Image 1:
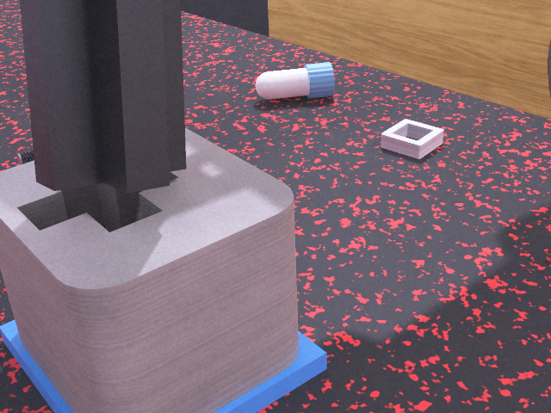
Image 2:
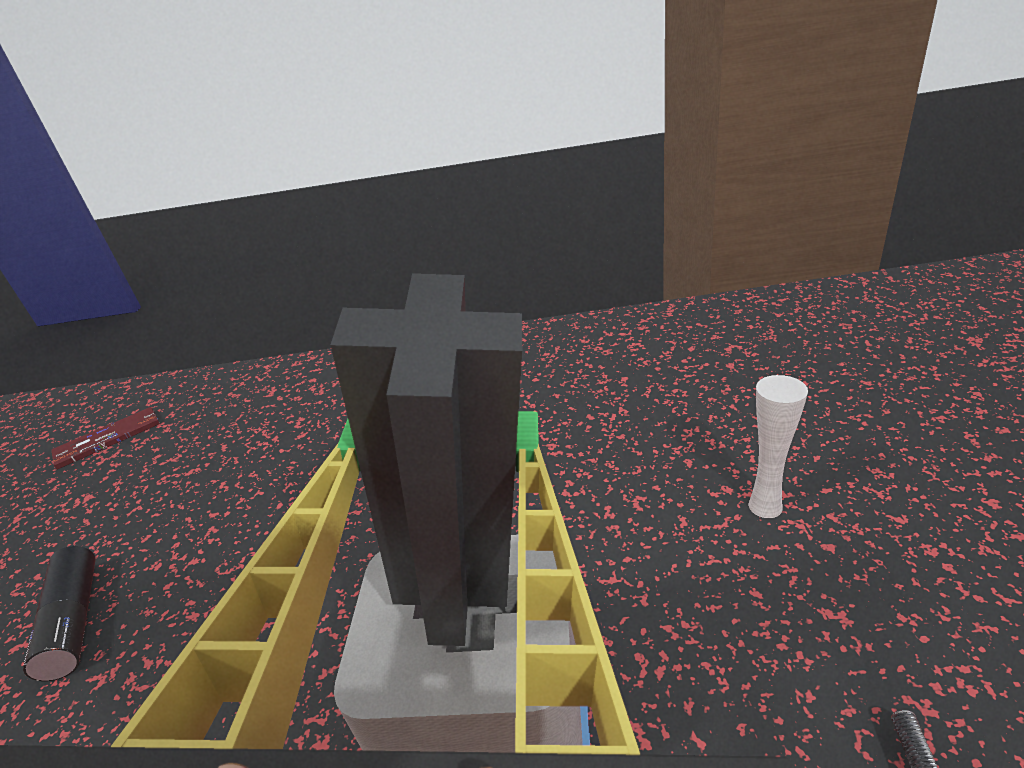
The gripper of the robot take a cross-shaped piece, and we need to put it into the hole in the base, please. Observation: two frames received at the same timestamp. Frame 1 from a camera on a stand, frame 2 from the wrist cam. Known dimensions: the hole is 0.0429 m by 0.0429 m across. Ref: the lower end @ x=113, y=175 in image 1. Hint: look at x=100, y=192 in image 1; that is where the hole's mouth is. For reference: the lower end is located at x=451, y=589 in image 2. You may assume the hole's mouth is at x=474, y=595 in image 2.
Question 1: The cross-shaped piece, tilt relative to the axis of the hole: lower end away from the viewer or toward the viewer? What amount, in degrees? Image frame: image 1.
13° toward
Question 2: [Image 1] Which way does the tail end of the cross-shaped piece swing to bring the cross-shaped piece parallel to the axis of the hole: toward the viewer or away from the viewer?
toward
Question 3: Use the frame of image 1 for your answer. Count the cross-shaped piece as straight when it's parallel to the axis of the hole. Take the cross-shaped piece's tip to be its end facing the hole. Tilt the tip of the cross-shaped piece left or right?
Right
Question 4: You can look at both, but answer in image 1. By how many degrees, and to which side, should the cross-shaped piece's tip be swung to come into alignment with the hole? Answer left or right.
6 degrees, right
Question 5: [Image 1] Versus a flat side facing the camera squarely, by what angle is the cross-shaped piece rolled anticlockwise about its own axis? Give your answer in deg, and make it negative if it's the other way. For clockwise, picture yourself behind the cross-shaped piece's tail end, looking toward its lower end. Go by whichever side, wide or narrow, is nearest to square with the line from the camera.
+26
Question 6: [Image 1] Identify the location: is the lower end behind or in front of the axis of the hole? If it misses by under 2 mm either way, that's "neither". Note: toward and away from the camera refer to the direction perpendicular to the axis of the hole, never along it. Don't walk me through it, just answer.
in front
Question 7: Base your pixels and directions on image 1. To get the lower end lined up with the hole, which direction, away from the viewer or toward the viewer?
away
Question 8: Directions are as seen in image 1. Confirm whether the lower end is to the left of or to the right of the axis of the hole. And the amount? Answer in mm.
5 mm right
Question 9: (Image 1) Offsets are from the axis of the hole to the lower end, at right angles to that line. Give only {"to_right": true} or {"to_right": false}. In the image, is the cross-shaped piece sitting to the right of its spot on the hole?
{"to_right": true}
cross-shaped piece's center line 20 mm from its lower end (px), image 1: x=109, y=102
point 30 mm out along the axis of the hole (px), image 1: x=81, y=93
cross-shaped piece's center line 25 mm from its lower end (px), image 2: x=448, y=553
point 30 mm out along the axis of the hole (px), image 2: x=459, y=539
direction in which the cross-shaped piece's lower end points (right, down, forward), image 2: [-0.03, 0.70, 0.71]
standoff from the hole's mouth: 7 mm
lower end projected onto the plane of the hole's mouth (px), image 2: x=455, y=602
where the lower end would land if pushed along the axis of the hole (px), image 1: x=117, y=198
